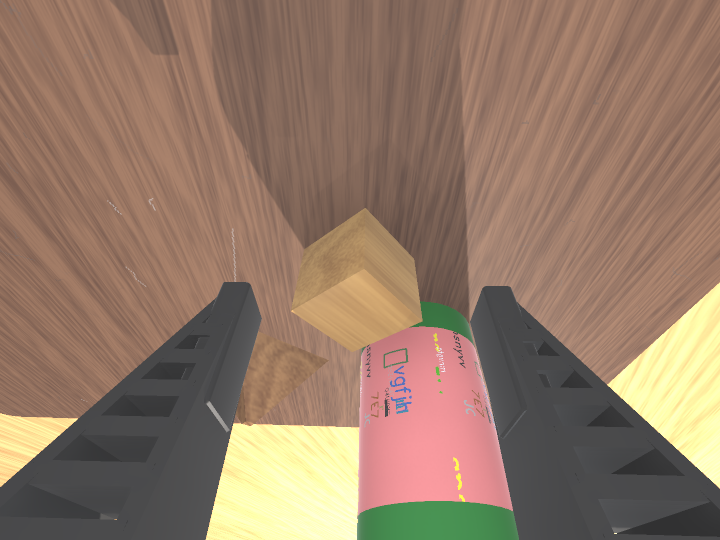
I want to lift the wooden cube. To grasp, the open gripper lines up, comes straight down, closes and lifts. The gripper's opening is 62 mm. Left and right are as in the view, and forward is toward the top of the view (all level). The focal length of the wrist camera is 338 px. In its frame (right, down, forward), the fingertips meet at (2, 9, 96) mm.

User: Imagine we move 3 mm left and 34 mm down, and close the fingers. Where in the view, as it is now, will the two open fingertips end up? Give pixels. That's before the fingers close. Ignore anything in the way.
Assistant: (272, 228) and (446, 230)

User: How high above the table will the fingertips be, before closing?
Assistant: 11 mm

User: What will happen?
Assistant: It slips out as the fingers close.
